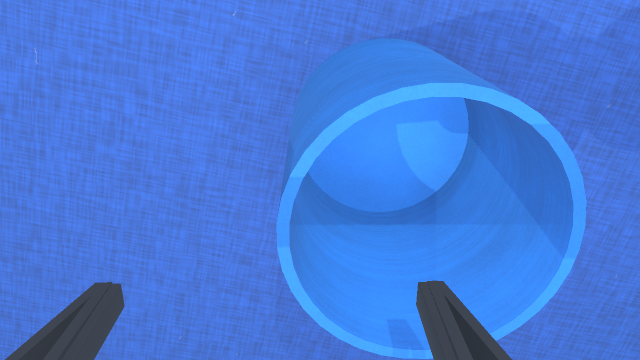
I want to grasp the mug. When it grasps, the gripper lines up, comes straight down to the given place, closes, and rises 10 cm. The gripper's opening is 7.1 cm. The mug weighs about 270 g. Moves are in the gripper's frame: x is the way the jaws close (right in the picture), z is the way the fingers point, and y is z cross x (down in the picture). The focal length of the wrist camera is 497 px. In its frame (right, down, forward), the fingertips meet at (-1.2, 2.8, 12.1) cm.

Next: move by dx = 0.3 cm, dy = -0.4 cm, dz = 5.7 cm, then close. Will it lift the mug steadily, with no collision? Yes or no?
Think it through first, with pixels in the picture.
Open fingertips: (188, 188) and (393, 187)
Their height above the table: 6.6 cm
Way in: clear.
The fingers overlap it by 3.6 cm from their tips.
Width at the pads: 0.3 cm
Once gripped, the pads press on it head-on.
Weight: about 270 g
Center of mass: (402, 177), 4.4 cm horizontally from the middle of where it's gripped
The pads can hold that.
Answer: Yes
